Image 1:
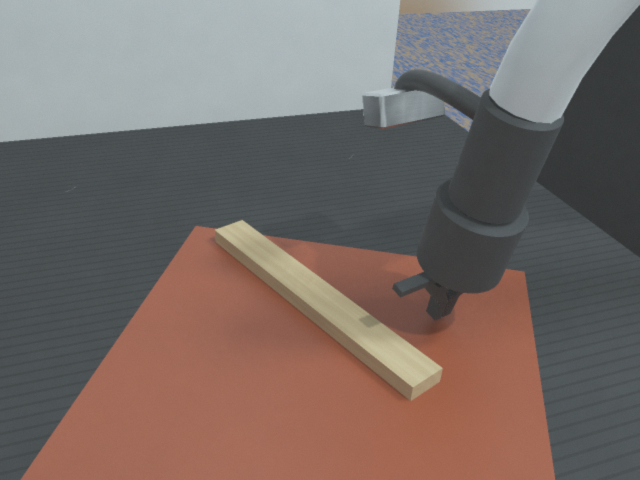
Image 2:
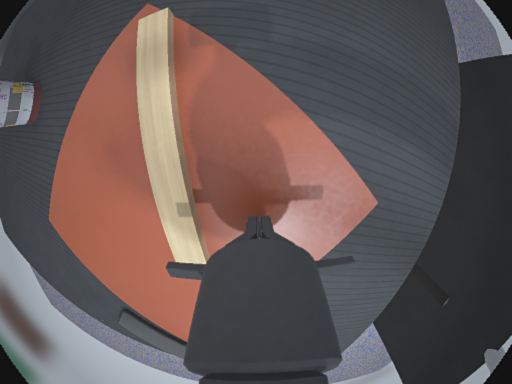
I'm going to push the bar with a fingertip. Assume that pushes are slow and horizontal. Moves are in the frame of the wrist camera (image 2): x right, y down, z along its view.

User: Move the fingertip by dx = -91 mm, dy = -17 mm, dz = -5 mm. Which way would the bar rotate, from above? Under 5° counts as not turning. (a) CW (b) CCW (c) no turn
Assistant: a

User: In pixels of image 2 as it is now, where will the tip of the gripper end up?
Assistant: [146, 198]

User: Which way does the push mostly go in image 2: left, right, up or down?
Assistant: left

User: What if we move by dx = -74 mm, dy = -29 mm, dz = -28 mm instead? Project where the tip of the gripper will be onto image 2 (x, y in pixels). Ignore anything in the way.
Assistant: [148, 181]

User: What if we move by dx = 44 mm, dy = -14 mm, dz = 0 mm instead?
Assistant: [316, 202]

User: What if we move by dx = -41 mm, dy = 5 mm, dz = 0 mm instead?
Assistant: [206, 227]
